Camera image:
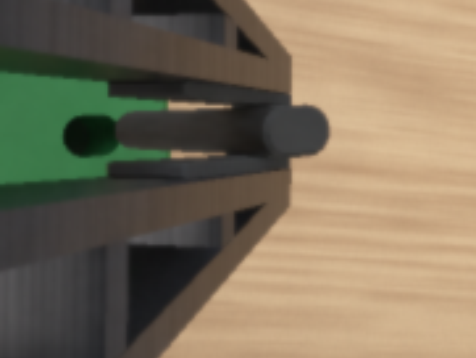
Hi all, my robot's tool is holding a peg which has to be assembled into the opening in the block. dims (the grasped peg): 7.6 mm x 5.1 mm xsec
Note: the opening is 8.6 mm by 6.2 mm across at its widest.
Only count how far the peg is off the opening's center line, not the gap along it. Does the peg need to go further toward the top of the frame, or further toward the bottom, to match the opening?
Further toward the bottom
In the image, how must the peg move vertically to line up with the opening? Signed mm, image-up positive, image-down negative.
-1 mm
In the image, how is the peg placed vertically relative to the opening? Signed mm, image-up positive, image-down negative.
+1 mm
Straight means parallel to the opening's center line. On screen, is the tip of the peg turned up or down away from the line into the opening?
up
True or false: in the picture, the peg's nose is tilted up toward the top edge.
True
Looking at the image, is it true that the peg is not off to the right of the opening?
No
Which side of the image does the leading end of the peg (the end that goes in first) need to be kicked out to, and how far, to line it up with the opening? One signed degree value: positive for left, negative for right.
-4°
